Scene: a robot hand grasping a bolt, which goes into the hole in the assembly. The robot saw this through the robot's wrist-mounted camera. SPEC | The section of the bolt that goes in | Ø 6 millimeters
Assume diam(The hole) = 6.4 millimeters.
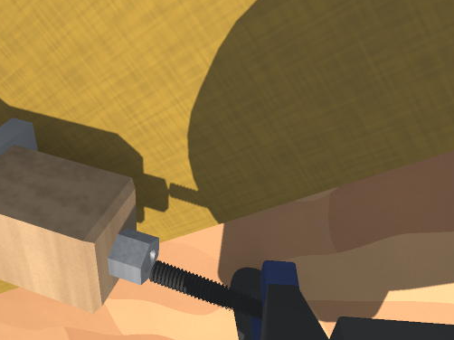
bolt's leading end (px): [153, 270]
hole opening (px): [150, 261]
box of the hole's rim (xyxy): [145, 249, 155, 272]
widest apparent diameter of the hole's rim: 24 px
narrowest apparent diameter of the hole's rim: 6 px
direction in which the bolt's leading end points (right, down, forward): [-0.94, -0.28, 0.21]
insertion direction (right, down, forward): [-0.94, -0.25, 0.22]
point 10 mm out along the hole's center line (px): [184, 272]
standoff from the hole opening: 3.1 mm
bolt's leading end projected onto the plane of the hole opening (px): [143, 266]
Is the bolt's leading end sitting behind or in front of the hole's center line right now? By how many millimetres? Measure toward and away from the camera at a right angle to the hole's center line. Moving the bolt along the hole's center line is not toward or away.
in front, 4.7 mm
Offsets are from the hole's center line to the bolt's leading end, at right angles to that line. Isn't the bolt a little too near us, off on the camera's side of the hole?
Yes
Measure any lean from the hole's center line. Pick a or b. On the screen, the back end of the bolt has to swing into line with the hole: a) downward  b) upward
b
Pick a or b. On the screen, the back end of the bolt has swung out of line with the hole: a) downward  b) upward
a
